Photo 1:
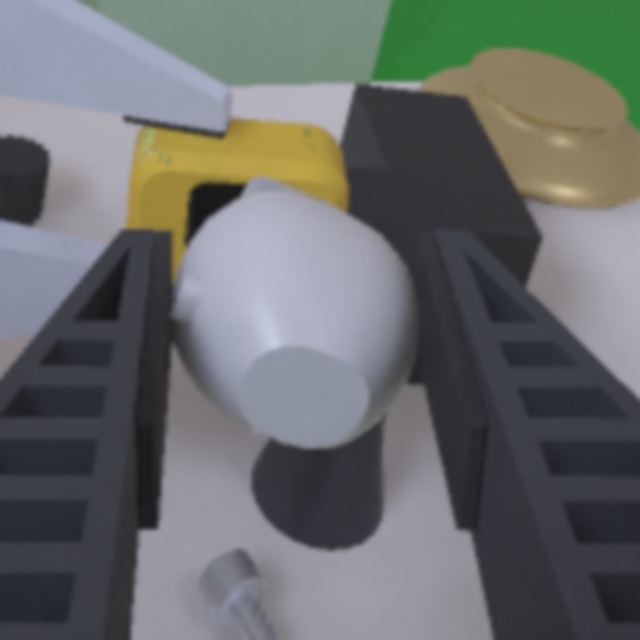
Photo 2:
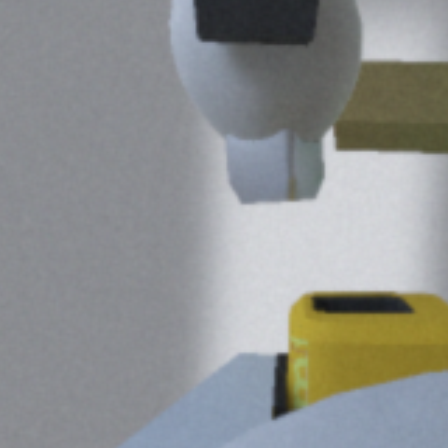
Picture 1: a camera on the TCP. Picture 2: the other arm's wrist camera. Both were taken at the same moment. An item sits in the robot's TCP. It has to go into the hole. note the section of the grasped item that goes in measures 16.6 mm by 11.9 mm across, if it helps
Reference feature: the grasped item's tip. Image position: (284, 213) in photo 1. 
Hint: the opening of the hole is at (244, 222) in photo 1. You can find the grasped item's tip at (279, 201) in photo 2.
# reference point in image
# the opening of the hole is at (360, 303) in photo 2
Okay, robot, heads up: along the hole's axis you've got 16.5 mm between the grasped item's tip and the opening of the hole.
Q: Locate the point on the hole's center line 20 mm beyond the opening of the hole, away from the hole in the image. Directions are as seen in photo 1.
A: (246, 295)
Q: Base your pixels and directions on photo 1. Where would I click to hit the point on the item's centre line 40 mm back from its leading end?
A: (301, 378)
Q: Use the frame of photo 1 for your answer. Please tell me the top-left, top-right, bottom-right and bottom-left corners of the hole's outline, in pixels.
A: (194, 183), (302, 192), (293, 259), (188, 252)
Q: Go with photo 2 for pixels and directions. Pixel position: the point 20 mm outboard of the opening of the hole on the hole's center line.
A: (363, 181)
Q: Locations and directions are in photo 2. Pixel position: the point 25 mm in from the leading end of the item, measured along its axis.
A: (269, 47)
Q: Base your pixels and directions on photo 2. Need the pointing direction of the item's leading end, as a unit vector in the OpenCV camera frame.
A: [0.06, 0.99, 0.15]
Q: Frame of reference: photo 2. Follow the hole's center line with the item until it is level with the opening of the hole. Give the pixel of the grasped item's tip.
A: (279, 298)
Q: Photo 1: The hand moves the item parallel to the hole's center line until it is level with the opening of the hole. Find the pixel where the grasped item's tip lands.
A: (279, 158)
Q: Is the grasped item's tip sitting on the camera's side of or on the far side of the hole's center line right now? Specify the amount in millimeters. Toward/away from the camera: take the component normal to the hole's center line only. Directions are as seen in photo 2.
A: Far side, 4.4 mm
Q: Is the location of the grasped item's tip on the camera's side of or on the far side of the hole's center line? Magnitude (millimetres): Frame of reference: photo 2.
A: Far side, 4.4 mm
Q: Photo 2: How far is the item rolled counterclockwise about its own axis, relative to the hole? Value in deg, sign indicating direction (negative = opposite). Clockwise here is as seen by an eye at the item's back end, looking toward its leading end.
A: -20.1
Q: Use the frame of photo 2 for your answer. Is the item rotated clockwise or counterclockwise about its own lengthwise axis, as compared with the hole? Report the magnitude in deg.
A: Clockwise, 20.1°
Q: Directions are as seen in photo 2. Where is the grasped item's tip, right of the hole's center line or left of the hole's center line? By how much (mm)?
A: Left, 13.7 mm
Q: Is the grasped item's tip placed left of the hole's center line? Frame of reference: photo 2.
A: Yes
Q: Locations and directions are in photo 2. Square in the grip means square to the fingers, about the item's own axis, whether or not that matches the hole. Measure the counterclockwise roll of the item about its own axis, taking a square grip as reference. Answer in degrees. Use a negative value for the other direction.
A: -24.9
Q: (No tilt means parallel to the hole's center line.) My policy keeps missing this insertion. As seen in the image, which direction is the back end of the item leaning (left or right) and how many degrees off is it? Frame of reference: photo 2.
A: Left, 4.1 degrees
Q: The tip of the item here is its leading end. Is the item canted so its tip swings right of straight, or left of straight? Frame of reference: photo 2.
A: Right
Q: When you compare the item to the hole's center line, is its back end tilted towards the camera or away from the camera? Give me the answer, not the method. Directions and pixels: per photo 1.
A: Towards
